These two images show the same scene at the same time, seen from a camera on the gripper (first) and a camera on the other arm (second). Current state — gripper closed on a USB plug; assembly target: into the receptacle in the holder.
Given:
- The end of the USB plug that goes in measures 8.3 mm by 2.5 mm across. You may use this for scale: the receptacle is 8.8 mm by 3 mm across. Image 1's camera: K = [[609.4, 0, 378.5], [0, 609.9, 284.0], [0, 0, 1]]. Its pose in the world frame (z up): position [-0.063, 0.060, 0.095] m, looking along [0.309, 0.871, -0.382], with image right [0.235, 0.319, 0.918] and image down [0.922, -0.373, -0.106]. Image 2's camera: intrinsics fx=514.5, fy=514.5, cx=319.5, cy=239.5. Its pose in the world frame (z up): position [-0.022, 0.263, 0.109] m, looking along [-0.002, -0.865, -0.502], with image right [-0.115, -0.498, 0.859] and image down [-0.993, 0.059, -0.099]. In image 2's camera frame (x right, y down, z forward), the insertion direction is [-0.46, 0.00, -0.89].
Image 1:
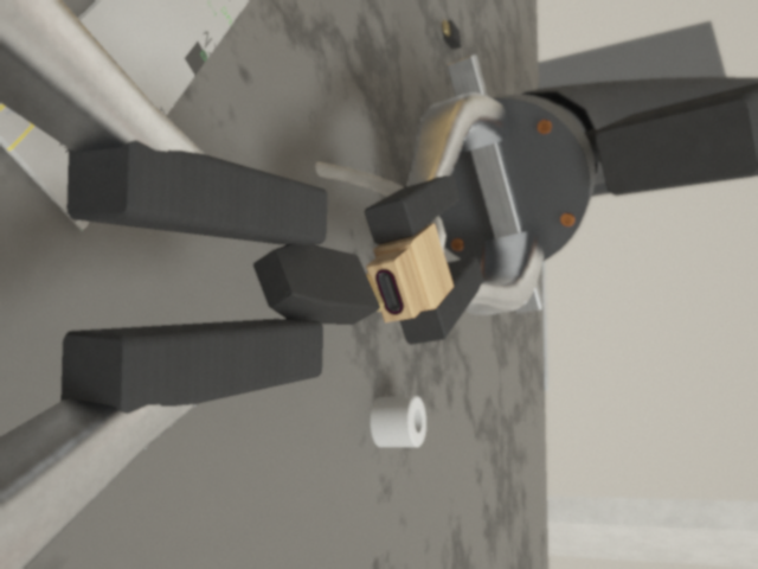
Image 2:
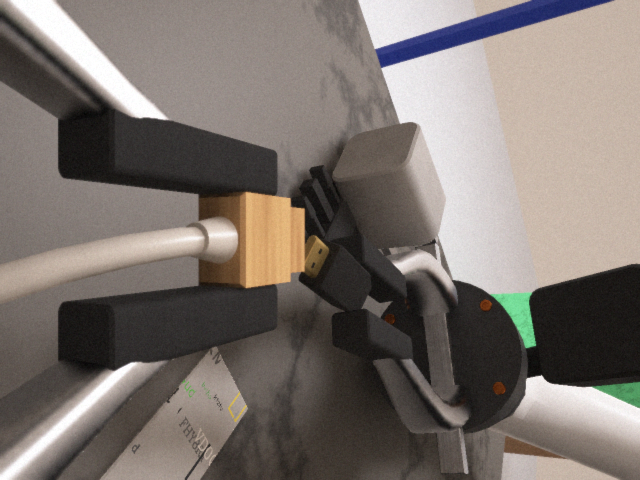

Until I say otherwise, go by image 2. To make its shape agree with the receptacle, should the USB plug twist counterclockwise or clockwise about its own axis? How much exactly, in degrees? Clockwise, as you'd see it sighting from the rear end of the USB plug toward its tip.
clockwise, 18 deg
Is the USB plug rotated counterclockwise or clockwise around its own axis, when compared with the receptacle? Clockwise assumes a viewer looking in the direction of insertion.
counterclockwise
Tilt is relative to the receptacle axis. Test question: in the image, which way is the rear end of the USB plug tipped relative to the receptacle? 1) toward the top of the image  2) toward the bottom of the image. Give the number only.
2
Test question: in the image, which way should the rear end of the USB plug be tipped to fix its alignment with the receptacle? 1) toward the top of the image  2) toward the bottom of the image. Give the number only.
1
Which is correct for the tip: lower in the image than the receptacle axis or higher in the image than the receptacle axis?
lower
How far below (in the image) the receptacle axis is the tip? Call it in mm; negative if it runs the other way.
2
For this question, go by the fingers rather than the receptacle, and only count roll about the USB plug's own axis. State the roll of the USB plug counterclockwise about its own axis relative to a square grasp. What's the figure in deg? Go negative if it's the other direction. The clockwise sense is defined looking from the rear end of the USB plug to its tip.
30
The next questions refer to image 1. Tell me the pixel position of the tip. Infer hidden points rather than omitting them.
(373, 292)
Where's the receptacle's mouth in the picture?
(389, 292)
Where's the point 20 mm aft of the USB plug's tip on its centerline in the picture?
(317, 284)
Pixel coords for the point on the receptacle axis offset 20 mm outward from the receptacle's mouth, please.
(349, 329)
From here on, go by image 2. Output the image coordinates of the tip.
(306, 251)
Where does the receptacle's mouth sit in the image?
(290, 240)
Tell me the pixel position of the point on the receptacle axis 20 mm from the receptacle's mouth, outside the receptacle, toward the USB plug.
(331, 240)
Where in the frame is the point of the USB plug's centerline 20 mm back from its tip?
(340, 281)
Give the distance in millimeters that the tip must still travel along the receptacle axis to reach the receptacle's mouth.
7 mm
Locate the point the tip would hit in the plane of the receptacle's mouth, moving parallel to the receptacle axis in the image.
(290, 251)
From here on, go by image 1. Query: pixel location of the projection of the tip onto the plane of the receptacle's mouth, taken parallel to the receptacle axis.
(385, 281)
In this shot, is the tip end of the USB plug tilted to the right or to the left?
It's tilted to the right.
